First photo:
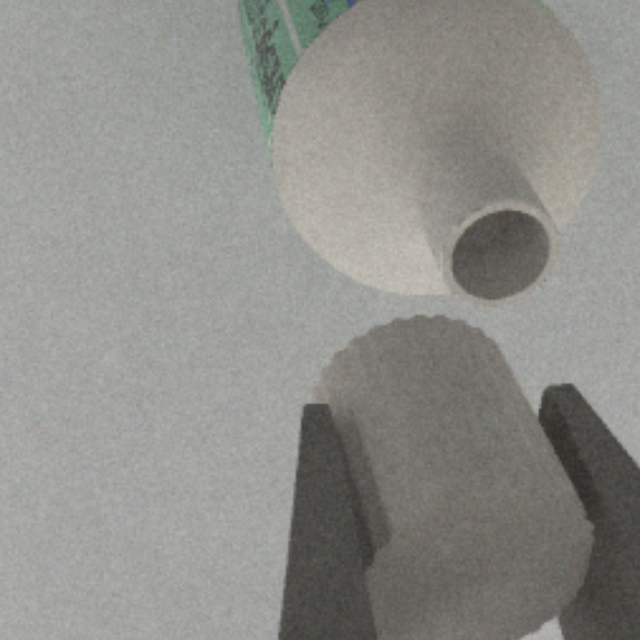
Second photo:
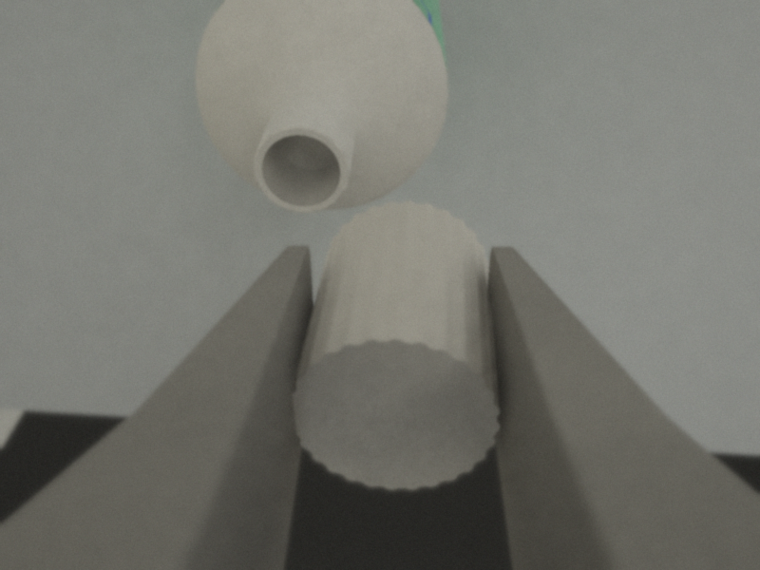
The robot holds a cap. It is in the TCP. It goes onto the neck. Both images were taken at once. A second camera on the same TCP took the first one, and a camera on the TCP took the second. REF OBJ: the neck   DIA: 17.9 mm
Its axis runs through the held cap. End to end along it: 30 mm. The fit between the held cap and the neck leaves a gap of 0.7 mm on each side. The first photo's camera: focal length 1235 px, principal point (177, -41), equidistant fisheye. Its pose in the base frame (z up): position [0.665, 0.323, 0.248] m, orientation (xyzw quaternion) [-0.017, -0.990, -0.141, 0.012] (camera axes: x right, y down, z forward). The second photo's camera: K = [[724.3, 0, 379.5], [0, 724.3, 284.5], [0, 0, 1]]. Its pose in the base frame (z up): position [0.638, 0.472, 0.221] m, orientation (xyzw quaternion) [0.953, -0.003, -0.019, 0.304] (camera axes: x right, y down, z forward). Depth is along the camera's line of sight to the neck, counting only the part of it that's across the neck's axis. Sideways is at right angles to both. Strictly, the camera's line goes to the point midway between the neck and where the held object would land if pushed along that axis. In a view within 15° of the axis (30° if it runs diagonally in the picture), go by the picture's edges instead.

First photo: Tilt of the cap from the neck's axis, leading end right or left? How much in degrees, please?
2.2° left

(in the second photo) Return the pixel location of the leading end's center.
(406, 272)

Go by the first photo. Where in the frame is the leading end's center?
(410, 400)

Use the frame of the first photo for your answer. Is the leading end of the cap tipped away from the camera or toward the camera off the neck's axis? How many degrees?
1.2° toward

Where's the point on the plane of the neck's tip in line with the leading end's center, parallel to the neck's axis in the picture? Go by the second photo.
(407, 173)

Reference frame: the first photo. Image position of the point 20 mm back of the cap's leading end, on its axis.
(453, 511)

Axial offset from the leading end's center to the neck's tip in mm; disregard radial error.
32.5 mm

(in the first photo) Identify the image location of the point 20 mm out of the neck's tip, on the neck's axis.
(540, 331)

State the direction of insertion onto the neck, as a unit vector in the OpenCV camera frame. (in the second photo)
[0.03, -0.58, 0.82]

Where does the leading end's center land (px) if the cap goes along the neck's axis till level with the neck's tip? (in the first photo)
(365, 263)

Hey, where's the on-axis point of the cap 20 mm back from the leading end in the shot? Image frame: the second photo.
(398, 361)

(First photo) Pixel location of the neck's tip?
(501, 255)

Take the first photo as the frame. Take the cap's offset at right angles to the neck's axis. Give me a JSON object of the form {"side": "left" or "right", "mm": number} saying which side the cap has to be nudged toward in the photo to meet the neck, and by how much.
{"side": "right", "mm": 18.0}

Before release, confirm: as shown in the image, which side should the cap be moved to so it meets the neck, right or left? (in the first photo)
Right

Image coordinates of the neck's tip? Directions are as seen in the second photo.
(301, 171)

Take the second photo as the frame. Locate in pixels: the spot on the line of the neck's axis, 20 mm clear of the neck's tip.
(286, 226)
